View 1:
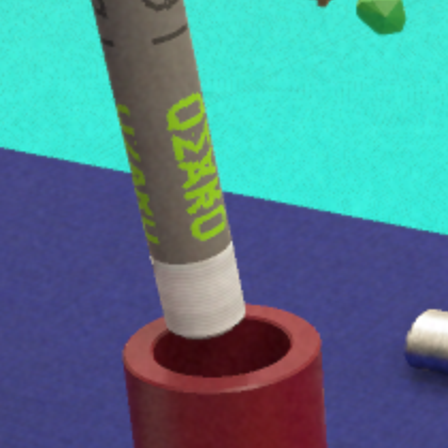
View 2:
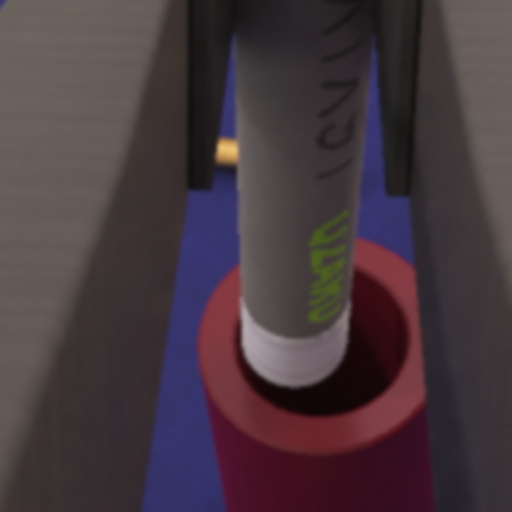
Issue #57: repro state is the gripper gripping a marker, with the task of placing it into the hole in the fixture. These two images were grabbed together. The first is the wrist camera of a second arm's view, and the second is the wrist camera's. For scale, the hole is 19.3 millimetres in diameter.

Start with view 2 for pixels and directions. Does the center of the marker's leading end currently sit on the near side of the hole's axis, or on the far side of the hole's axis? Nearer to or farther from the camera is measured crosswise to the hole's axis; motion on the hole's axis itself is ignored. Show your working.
View 2: bottom at (294, 340), hole at (321, 335)
View 1: bottom at (207, 321), hole at (221, 344)
Let g be the gap along the axis, d the offset away from view 2's camera, and s the offset to the right in view 2
s ≈ -3.0 mm
In view 2 it looks -0.3 mm out along the axis: 0.52 g + 0.86 d + 0.01 s = -0.3
In view 1 it looks 3.4 mm out along the axis: 0.9 g + 0.01 d - 0.44 s = 3.4
Solving: g = 2.3 mm, d = -1.7 mm
Answer: near side
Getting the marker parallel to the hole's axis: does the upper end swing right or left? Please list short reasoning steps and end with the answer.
Bottom at (294, 340)
50 mm back along its center line: (302, 77)
If it were straight, that would be at (263, 33)
The difference has a component of 34.9 px right
At about 11.74 px/mm, that's 34.9 / 11.74 = 3.0 mm
Its upper end leans asin(3.0 / 50) = 3° that way, so its bottom points left
Answer: left
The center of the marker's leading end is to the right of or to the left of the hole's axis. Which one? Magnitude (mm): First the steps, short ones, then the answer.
Bottom at (294, 340), hole at (321, 335)
Gap along the axis ≈ 2.3 mm
Pushed straight in, it lands at (295, 351)
Its miss has a component of 27.3 px left
Scale that way ≈ 9.01 px/mm
Offset = 27.3 / 9.01 = 3.0 mm
Answer: left, 3.0 mm
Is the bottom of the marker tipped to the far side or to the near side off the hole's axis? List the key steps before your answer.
If it were straight, the marker would be seen about 31° from end-on
It's seen about 25° from end-on
Its upper end leans 31 - 25 = 6° to the near side, so its bottom points to the far side
Answer: far side
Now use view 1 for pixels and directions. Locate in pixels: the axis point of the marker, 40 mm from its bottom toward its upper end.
(148, 51)
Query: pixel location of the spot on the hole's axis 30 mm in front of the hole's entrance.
(203, 140)
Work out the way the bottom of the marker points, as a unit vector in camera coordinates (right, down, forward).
[0.10, 0.81, 0.57]
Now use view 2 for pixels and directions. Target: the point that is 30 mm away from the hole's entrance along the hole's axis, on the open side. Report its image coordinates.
(308, 171)
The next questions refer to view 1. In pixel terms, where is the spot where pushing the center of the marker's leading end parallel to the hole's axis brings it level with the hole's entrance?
(208, 336)
